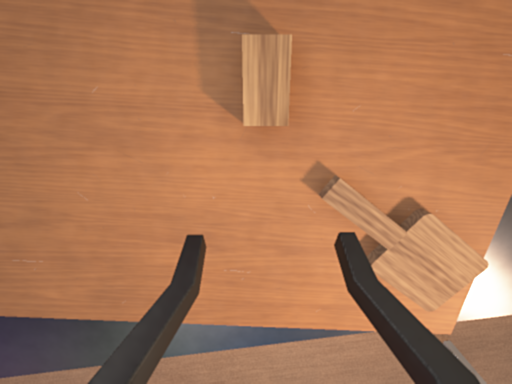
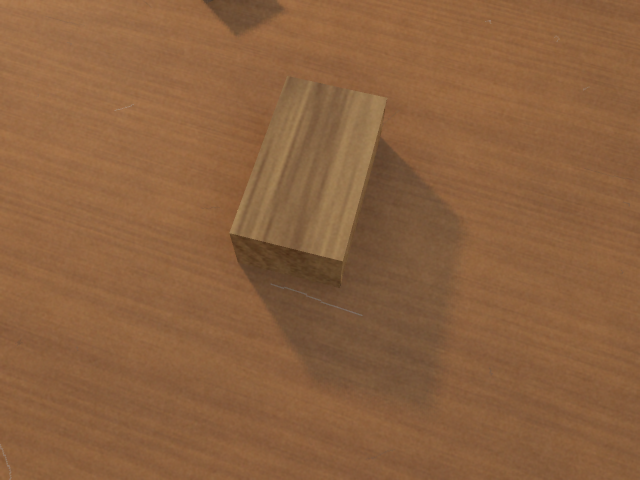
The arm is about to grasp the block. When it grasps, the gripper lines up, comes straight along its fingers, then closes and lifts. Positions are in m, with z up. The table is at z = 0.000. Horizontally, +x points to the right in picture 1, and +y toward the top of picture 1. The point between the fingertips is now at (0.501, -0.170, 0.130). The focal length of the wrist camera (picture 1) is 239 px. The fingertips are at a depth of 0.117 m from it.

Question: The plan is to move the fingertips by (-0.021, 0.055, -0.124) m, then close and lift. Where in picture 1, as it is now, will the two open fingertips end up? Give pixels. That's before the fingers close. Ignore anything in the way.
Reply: (203, 117) and (273, 116)

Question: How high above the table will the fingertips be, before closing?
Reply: 0.006 m

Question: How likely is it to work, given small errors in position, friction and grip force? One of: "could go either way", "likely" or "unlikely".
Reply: unlikely

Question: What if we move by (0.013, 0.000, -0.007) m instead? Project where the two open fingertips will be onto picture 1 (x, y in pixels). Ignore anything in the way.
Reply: (233, 234) and (357, 232)

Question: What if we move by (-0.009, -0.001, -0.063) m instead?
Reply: (209, 198) and (296, 197)

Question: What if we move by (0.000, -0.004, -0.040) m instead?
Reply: (217, 215) and (315, 214)

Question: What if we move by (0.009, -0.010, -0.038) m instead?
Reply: (230, 223) and (328, 222)

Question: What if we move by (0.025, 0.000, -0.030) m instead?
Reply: (255, 215) and (360, 213)

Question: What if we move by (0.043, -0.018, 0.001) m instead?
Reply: (292, 273) and (417, 271)
